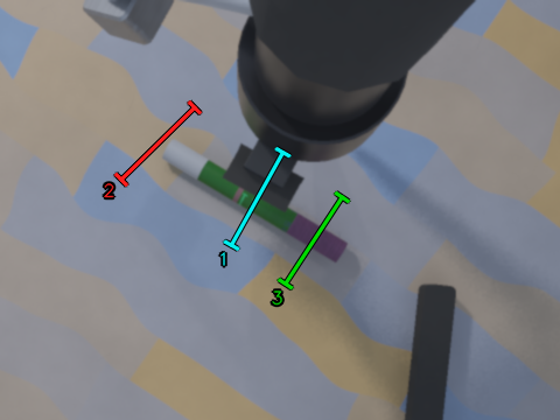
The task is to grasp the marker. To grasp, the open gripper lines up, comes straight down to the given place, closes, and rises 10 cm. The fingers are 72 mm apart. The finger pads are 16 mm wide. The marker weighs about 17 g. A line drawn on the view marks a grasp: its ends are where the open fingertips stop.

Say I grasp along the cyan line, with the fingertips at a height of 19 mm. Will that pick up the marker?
No
